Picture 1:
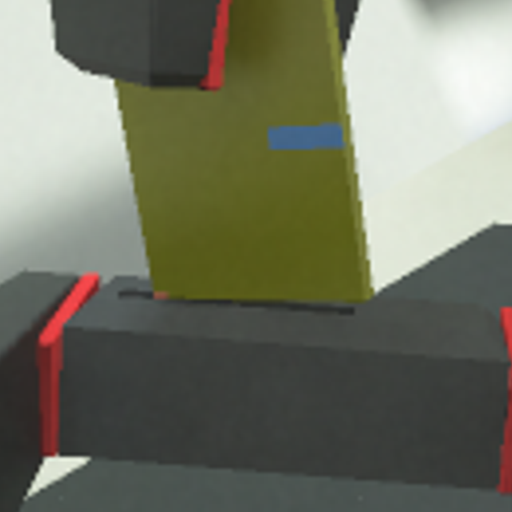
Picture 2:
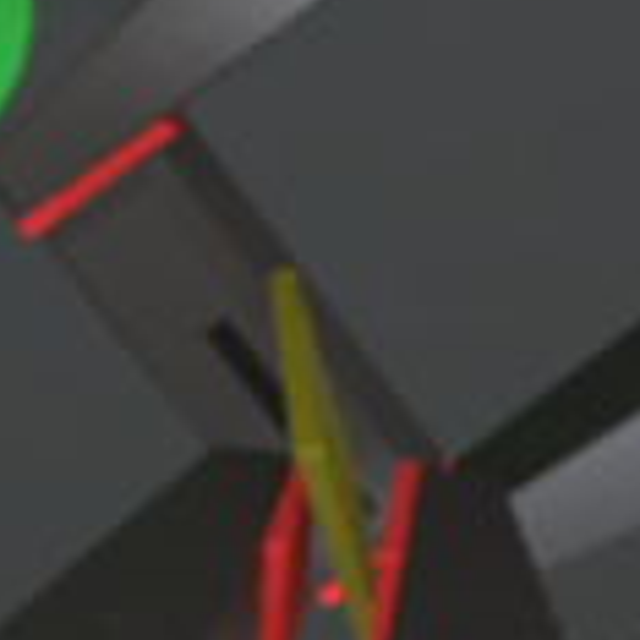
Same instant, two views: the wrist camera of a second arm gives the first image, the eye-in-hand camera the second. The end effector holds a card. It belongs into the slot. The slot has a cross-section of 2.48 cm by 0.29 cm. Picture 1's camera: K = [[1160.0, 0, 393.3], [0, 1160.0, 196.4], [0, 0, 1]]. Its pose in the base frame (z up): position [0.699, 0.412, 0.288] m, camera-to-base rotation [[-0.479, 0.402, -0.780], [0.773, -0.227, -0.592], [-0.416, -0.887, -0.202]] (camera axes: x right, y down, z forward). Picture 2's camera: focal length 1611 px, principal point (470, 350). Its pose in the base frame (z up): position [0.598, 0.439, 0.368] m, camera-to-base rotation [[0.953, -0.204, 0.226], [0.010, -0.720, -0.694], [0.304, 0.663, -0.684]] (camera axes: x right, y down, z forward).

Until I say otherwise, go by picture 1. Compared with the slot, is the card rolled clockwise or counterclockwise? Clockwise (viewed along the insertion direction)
clockwise

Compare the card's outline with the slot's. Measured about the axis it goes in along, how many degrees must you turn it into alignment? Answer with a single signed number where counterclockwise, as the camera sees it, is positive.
+21 degrees

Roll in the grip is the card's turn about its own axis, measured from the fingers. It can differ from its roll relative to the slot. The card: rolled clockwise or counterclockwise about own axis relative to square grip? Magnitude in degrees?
counterclockwise, 18°

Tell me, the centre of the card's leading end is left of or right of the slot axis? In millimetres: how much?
right, 2 mm

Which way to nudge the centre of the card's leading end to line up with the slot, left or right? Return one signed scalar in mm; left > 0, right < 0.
+2

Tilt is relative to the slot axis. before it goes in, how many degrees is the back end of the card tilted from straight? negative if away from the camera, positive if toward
+3°

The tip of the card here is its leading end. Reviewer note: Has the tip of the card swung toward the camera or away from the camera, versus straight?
The tip has swung 3° away from the camera.

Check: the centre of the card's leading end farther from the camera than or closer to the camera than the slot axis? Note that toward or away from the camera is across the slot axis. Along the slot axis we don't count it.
closer

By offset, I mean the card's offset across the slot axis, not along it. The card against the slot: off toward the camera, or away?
toward the camera

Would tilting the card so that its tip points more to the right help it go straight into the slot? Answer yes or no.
no

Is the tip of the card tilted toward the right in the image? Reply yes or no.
yes
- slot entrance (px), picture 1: (237, 302)
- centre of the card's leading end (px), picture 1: (260, 297)
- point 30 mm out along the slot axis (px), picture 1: (254, 15)
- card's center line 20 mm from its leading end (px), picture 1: (229, 102)
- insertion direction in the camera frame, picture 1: [-0.08, 0.98, 0.17]
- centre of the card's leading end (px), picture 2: (315, 379)
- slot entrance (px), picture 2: (292, 423)
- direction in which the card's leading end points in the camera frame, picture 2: [-0.17, -0.46, 0.87]
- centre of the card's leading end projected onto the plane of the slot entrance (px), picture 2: (318, 371)
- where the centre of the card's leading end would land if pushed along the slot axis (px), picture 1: (259, 318)

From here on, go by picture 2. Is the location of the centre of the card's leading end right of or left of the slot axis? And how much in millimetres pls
right, 1 mm

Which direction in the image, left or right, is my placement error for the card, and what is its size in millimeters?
Right, 1 mm
